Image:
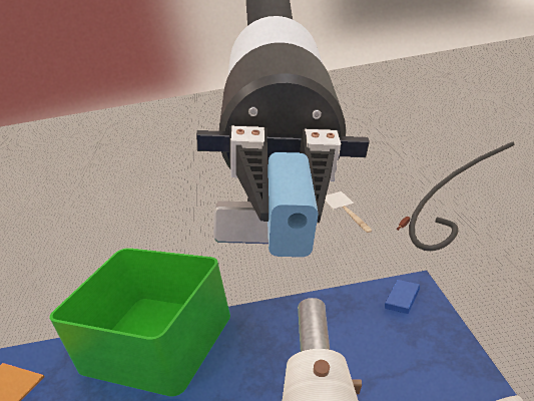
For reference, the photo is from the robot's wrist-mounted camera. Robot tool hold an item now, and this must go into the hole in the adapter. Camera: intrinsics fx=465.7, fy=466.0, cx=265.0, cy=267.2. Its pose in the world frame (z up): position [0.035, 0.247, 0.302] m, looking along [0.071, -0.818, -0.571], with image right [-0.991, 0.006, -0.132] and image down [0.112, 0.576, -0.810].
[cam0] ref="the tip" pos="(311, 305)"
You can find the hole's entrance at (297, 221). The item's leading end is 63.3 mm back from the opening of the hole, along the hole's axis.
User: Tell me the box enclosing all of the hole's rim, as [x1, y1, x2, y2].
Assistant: [287, 212, 307, 229]
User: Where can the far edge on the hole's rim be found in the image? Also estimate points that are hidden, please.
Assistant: (298, 229)
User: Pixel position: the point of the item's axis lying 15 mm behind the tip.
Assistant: (315, 351)
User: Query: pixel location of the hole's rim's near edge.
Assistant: (296, 213)
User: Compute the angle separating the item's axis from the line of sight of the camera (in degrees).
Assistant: 54
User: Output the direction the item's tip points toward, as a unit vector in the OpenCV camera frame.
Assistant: [0.00, -0.75, 0.66]
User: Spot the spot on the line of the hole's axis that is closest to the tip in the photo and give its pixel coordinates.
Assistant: (311, 340)
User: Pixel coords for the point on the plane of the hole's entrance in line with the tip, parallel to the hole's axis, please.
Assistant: (296, 188)
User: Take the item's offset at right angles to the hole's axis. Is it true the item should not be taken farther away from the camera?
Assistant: No
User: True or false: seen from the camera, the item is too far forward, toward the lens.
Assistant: True
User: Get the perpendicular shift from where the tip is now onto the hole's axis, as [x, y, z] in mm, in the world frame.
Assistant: [0.8, -1.6, -15.2]
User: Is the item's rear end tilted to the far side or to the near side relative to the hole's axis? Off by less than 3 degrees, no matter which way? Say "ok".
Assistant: far side
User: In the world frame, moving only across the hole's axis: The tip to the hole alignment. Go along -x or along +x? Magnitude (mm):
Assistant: 0.8 mm +x
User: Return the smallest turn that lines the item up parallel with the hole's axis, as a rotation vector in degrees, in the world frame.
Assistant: [8, 0, 2]
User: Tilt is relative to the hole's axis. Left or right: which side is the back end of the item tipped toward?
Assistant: Left
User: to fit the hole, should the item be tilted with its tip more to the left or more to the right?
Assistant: left
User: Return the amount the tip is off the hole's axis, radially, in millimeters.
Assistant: 15.4
